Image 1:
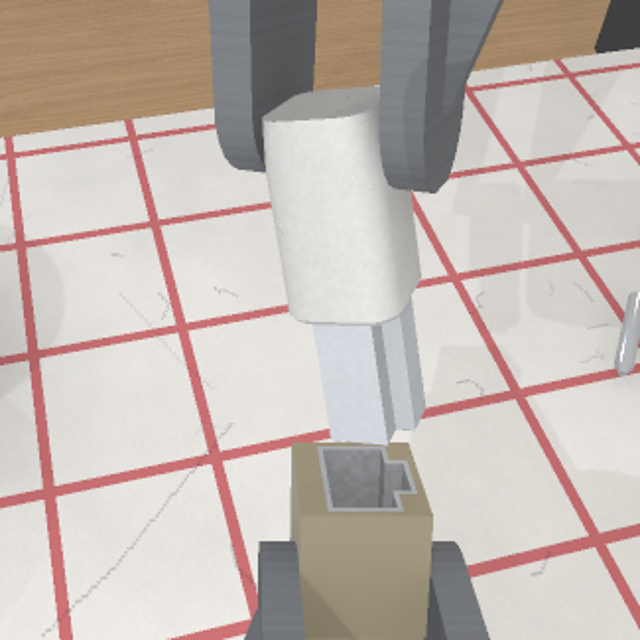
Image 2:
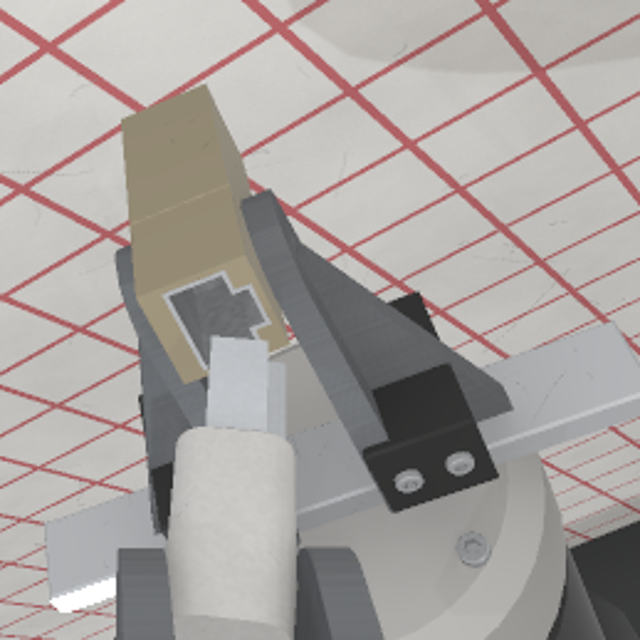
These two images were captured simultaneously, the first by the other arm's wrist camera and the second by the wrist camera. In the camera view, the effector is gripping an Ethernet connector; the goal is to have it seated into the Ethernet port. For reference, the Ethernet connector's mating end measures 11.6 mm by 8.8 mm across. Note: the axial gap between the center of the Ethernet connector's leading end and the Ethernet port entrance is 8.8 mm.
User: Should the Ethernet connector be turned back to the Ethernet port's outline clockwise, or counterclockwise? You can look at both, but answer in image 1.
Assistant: counterclockwise
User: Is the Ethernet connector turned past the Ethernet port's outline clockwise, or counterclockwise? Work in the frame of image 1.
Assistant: clockwise
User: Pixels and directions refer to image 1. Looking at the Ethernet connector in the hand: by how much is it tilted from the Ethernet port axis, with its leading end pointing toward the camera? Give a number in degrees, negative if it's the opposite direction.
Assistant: -2
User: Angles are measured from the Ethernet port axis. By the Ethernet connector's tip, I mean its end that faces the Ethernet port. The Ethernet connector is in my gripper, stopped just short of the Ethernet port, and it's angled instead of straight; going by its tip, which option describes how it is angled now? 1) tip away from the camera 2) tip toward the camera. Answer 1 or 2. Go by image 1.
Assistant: 1
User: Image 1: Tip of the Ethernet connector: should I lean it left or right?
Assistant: Left.
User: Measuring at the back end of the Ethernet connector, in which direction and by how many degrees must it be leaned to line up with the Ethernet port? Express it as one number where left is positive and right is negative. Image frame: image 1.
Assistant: -10°
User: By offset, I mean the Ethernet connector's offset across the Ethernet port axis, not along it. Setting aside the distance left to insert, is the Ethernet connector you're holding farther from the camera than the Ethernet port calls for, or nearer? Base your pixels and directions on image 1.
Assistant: Nearer
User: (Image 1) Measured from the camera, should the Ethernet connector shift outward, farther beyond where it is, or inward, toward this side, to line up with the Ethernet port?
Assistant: Outward
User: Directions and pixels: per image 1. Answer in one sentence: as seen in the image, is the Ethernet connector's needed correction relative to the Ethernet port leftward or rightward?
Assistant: Its needed correction is leftward.
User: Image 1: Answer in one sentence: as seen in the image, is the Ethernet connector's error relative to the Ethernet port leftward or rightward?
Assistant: Its error is rightward.
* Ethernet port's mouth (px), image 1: [358, 477]
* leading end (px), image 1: [374, 416]
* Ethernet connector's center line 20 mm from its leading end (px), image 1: [350, 256]
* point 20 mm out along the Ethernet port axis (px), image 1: [364, 322]
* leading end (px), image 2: [237, 372]
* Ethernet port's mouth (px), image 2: [214, 321]
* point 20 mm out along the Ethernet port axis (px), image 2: [233, 435]
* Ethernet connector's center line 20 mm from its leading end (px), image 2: [232, 509]
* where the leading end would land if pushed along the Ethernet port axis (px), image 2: [228, 325]
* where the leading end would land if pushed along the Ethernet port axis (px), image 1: [371, 484]
